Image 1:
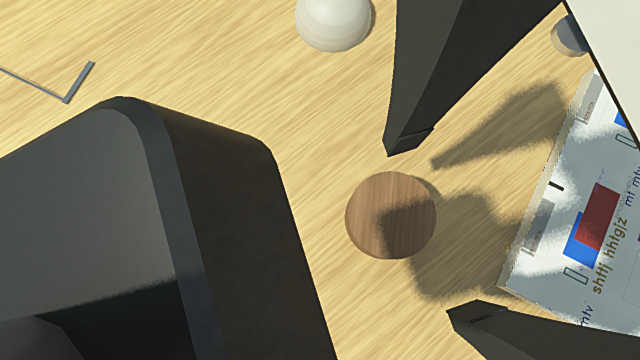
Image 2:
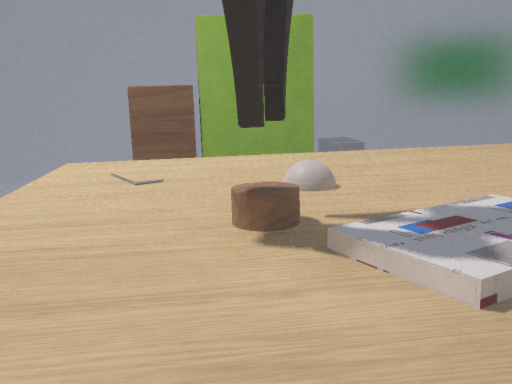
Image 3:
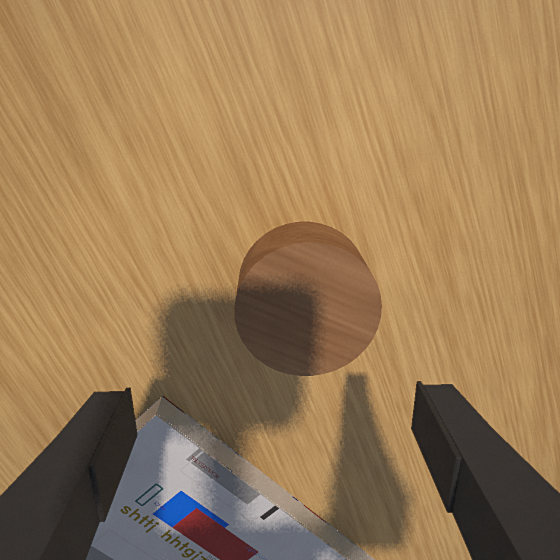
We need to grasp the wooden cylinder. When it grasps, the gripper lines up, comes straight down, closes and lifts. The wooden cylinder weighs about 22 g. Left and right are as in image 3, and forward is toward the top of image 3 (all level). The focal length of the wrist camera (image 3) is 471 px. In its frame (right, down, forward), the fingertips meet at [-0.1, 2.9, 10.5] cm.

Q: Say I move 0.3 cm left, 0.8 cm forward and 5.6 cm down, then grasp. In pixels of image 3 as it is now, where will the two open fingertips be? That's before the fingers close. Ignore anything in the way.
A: [168, 283] and [358, 280]

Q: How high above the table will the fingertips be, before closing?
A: 0.9 cm

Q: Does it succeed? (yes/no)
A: no

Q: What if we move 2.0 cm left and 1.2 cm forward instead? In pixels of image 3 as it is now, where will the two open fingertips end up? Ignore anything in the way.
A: [31, 365] and [324, 359]

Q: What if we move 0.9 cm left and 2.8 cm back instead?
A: [112, 508] and [366, 501]

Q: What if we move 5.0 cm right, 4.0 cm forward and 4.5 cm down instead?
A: [340, 191] and [558, 188]

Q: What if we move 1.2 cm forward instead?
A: [128, 365] and [419, 359]
